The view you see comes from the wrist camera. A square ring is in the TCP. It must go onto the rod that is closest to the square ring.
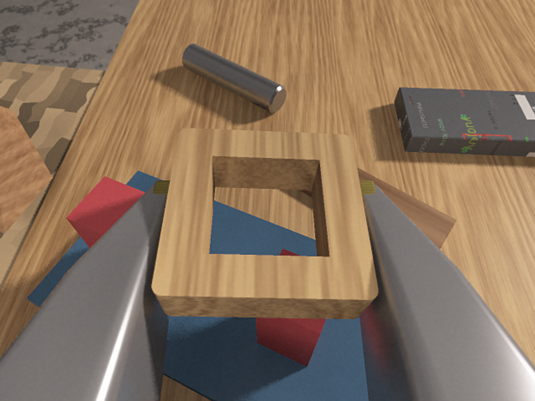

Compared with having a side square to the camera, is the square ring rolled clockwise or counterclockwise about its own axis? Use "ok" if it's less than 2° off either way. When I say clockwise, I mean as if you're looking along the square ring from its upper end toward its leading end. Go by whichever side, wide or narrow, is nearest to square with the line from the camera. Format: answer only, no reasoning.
counterclockwise

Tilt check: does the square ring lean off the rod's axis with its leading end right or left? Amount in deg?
left, 3°

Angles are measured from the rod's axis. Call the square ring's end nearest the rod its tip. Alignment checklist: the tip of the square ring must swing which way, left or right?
right

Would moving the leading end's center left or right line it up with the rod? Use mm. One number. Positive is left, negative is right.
-13.0

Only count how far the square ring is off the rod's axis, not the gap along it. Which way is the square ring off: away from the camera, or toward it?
away

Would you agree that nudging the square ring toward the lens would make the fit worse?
No

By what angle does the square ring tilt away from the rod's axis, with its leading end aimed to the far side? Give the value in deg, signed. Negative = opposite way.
2

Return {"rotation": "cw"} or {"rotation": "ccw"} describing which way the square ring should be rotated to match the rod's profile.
{"rotation": "cw"}

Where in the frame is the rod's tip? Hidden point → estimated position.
(300, 288)

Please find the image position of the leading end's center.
(263, 230)

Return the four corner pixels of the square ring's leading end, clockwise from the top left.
(185, 160), (340, 165), (362, 319), (161, 316)

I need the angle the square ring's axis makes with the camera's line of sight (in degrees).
30°

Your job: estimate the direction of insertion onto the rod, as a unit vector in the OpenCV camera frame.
[0.00, 0.58, 0.81]

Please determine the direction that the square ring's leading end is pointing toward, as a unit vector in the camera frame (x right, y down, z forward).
[-0.05, 0.55, 0.83]

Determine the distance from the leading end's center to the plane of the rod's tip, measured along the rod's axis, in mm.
7.9 mm

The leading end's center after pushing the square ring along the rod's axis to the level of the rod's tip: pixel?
(263, 243)
